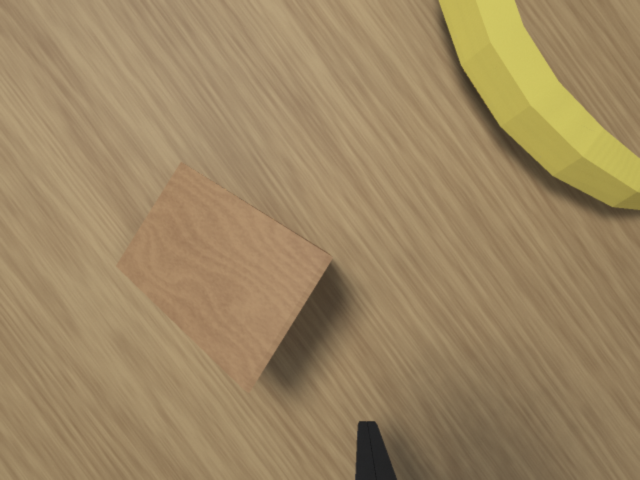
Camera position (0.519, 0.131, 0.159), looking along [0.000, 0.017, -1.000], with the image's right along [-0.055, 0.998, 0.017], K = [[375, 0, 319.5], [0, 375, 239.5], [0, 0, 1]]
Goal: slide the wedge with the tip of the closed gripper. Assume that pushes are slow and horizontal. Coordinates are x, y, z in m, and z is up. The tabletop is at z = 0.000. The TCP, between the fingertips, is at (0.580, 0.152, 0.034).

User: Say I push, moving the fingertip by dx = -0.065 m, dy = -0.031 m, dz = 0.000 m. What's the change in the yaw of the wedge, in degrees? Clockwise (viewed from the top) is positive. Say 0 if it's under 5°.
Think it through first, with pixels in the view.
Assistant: The push goes from (366, 424) to (283, 225).
In the view, it goes mostly up.
The center of mass is at (238, 275). Projected to the push's height, it's at (226, 280).
The push's line passes right of the center of mass.
Pushing up, right of the center of mass, turns it counterclockwise.
Answer: -31
